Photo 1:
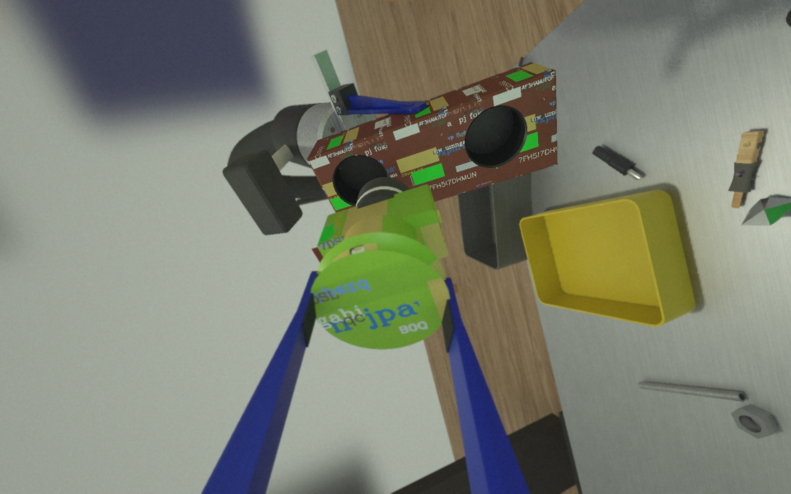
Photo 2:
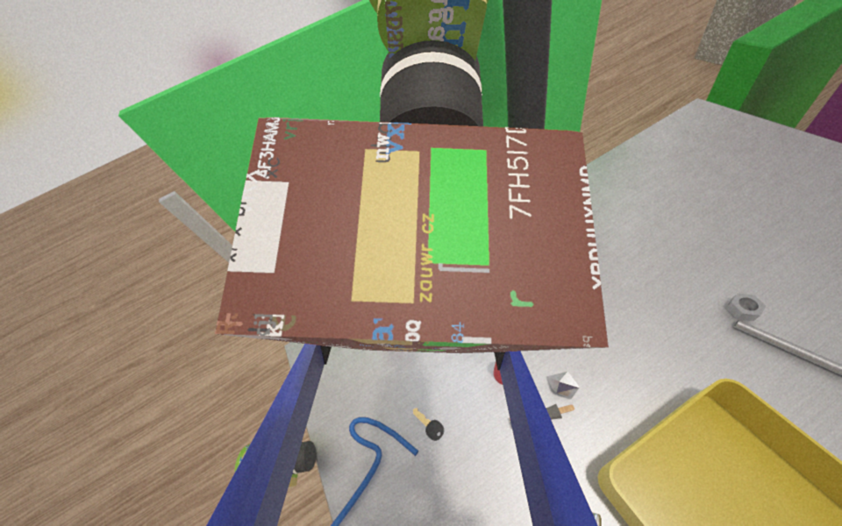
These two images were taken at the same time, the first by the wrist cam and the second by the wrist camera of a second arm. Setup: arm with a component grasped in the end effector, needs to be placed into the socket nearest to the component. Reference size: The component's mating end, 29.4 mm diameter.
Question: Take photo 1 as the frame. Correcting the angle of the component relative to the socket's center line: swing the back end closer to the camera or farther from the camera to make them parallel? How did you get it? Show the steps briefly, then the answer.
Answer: Leading end at (385,202)
50 mm back along its center line: (382,261)
If it were straight, that would be at (384,264)
The difference has a component of 2.9 px closer to the camera
At about 1.95 px/mm, that's 2.9 / 1.95 = 1.5 mm
Its back end leans asin(1.5 / 50) = 2° that way, so its leading end points farther from the camera
Answer: farther

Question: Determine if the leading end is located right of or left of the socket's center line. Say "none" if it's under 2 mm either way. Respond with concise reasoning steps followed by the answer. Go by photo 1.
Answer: Leading end at (385,202), socket at (361,182)
Gap along the axis ≈ 22.7 mm
Pushed straight in, it lands at (386,183)
Its miss has a component of 24.8 px right
Scale that way ≈ 1.73 px/mm
Offset = 24.8 / 1.73 = 14.3 mm
Answer: right
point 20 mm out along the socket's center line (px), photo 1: (358,199)
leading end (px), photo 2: (431,142)
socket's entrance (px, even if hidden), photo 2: (409,191)
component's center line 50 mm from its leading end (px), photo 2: (429,9)
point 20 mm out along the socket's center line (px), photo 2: (412,116)
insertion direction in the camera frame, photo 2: [-0.03, 0.96, -0.27]
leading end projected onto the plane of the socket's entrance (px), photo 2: (429,216)

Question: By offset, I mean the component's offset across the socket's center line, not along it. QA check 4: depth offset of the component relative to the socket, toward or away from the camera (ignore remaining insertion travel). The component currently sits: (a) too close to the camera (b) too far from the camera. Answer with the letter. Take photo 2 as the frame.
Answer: b

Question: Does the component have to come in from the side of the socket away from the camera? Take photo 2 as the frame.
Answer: Yes
